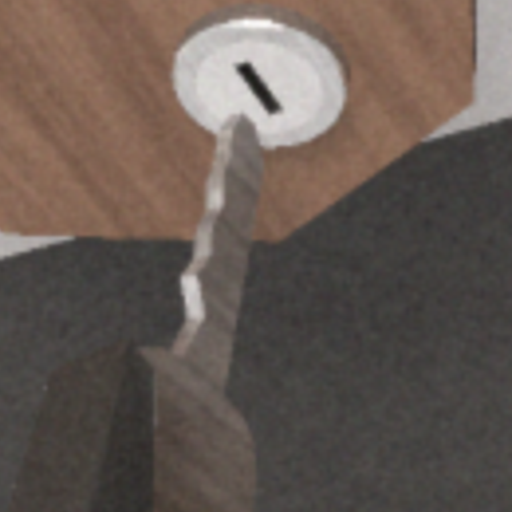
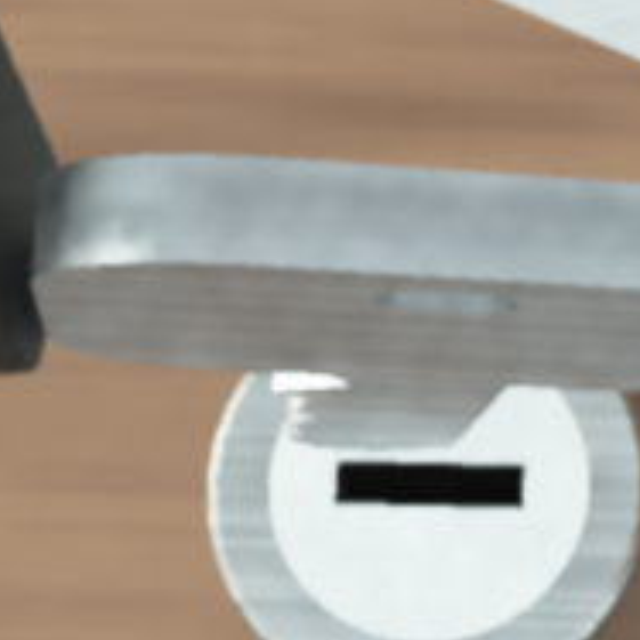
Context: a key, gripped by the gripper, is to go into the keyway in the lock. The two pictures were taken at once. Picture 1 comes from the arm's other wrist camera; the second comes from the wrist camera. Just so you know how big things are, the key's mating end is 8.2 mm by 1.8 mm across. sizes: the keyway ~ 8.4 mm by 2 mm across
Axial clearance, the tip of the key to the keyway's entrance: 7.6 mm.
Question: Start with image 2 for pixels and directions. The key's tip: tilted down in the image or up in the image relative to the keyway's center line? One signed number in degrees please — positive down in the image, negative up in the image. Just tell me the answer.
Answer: -7

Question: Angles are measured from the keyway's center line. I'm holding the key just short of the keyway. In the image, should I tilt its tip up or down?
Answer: Down

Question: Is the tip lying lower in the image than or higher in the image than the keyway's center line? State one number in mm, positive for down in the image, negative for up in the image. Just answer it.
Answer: -0.7

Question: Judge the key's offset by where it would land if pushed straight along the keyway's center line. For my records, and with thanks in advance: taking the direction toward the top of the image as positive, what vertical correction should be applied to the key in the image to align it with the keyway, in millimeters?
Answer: -0.7 mm

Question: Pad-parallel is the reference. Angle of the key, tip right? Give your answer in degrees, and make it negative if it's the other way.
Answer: -13

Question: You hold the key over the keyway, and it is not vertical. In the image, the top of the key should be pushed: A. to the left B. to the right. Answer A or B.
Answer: A

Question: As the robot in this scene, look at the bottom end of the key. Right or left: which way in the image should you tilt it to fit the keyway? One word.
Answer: right
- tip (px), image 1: (242, 120)
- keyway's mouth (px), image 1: (259, 88)
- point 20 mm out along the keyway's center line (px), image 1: (235, 234)
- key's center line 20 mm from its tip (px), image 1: (208, 297)
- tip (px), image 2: (349, 428)
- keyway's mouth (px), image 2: (430, 484)
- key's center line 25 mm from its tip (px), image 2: (393, 351)
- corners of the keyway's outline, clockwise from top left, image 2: (336, 459), (525, 464), (523, 509), (333, 504)
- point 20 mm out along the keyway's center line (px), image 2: (407, 374)
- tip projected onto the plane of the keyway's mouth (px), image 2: (361, 467)
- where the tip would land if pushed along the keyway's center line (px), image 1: (251, 68)

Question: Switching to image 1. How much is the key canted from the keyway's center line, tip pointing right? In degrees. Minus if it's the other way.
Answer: 1
